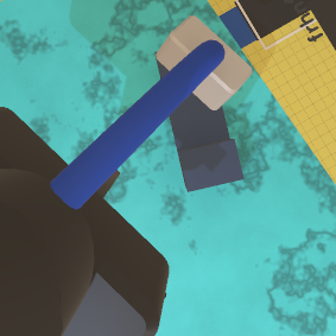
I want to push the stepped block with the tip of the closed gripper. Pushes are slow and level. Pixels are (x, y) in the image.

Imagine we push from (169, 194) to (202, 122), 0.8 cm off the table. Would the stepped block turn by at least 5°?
Yes.
